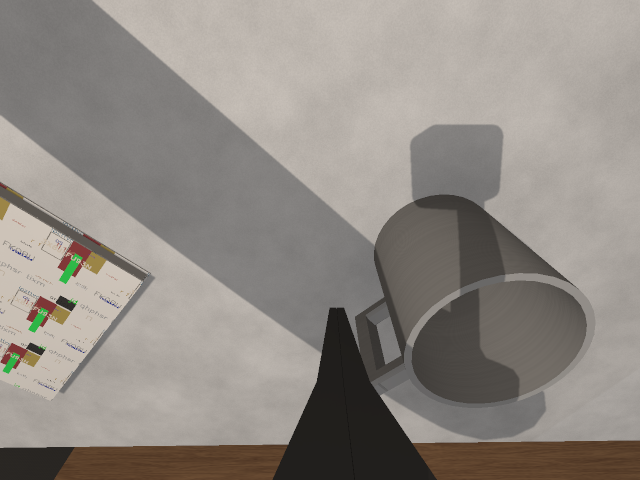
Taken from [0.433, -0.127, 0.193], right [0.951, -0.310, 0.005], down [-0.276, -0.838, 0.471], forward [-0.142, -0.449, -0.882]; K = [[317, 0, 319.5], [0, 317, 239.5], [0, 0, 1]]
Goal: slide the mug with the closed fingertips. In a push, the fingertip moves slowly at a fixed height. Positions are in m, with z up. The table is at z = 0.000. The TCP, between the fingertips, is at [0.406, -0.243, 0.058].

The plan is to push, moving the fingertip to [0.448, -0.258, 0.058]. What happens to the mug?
It slides along with almost no turn.
